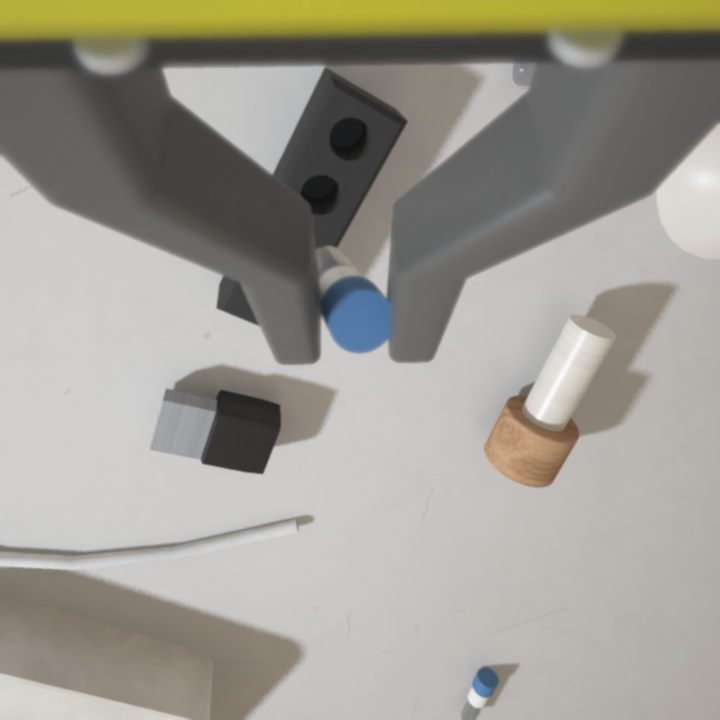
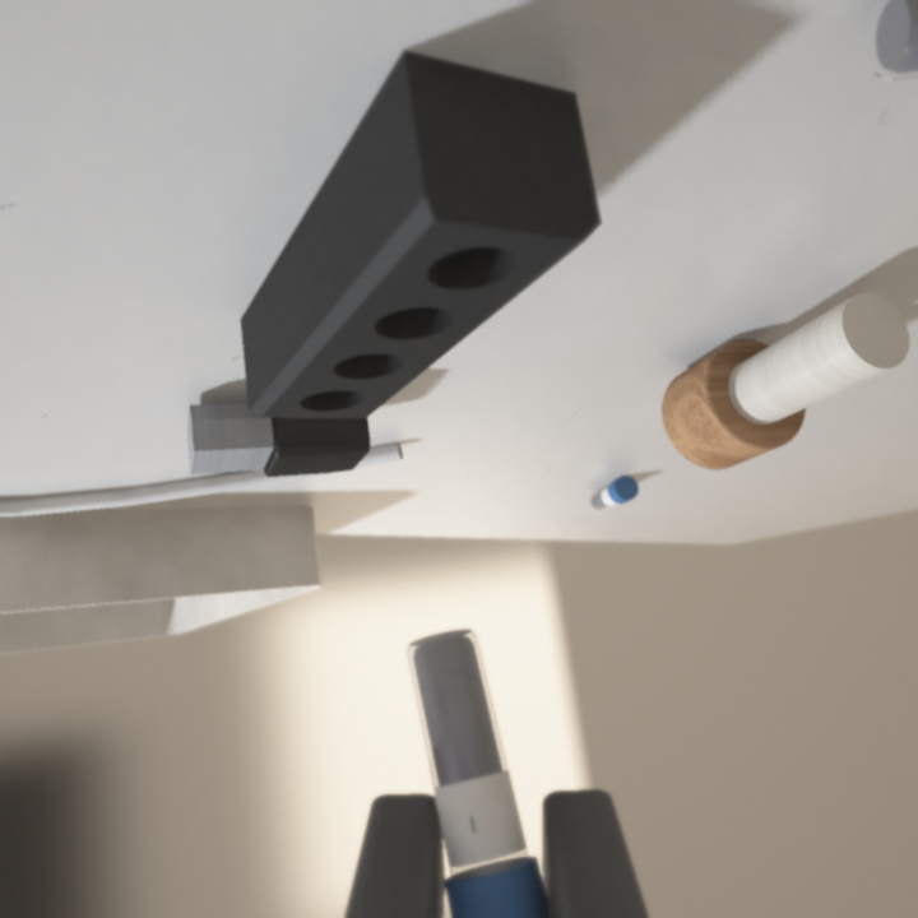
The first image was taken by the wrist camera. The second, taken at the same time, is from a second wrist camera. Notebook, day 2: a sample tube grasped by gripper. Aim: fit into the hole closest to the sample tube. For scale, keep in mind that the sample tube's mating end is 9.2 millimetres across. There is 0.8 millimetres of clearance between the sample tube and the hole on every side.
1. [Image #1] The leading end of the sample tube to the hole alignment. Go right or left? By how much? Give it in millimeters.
2.8 mm right

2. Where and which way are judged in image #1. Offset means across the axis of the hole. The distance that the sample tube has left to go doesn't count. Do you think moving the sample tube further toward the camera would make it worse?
No

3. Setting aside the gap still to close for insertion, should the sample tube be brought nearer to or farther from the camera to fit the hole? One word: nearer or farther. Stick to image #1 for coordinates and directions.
nearer

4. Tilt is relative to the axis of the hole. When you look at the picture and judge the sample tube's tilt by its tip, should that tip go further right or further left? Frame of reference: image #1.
The tip should go further right.

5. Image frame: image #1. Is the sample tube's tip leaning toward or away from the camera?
It's leaning away from the camera.

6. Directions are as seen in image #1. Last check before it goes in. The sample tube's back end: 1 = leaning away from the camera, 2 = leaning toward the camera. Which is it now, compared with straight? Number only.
2
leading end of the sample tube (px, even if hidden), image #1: (326, 266)
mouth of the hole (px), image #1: (320, 195)
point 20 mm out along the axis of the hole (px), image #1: (327, 220)
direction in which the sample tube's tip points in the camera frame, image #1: [-0.21, -0.39, 0.90]
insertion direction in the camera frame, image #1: [-0.13, -0.51, 0.85]
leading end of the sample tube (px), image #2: (440, 637)
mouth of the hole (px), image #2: (414, 324)
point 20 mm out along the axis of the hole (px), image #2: (434, 468)
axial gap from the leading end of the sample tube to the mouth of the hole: 41.2 mm
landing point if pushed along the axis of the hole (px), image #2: (399, 334)
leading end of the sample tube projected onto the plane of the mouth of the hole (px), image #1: (312, 205)
